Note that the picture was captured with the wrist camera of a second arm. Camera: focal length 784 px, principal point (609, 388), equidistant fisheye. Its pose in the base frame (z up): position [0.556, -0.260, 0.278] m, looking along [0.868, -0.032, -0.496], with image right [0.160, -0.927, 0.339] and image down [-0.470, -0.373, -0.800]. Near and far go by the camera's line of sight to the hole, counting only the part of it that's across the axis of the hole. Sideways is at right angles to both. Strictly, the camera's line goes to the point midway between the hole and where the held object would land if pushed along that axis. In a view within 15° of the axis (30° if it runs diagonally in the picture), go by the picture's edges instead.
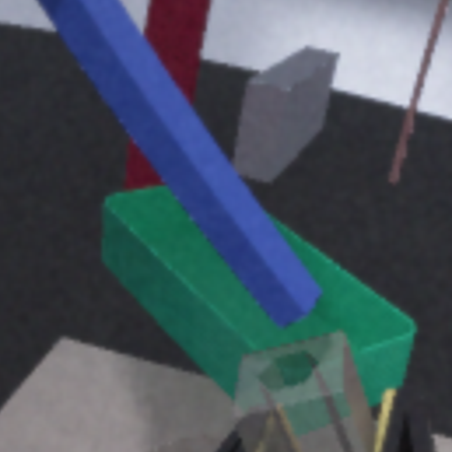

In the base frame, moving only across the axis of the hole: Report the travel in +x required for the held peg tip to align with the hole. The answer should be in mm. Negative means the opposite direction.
-1.4
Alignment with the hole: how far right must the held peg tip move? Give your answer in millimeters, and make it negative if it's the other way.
-3.4
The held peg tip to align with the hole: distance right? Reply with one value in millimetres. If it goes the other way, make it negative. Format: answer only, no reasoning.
-3.4
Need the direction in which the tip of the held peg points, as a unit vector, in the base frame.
[0.36, -0.56, -0.74]
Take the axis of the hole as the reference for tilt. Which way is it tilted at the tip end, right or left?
right
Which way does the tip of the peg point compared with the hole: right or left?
Right
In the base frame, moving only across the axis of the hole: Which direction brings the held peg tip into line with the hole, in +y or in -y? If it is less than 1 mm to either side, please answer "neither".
+y
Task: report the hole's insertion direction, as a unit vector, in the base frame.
[0.18, -0.38, -0.91]
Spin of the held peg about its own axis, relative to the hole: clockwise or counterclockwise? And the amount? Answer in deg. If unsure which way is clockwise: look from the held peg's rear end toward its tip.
clockwise, 4°
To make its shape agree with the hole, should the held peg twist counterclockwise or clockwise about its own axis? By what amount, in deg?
counterclockwise, 4°
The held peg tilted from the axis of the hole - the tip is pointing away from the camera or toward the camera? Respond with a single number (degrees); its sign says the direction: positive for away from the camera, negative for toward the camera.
0
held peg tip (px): (297, 307)
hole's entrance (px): (288, 370)
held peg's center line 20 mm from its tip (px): (191, 165)
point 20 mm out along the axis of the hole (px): (233, 214)
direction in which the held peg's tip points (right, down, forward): [0.33, 0.64, 0.70]
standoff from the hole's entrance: 7.6 mm
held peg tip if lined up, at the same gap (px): (267, 315)
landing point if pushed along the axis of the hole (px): (317, 363)
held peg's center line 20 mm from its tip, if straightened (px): (245, 137)
